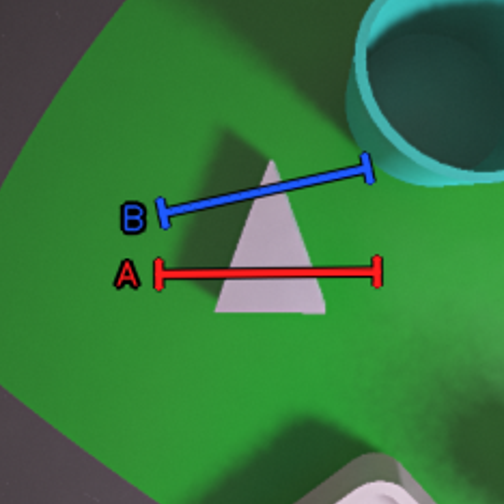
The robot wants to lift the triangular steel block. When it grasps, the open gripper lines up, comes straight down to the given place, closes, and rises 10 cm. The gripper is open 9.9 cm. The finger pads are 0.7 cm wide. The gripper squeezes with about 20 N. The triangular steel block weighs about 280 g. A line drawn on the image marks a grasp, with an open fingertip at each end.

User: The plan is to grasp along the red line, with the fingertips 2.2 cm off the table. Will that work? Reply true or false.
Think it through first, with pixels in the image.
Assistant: Open fingertips: (158, 274) and (377, 271)
Way in: clear.
Between the pads: nothing. They close 0.2 cm short of it.
Answer: false
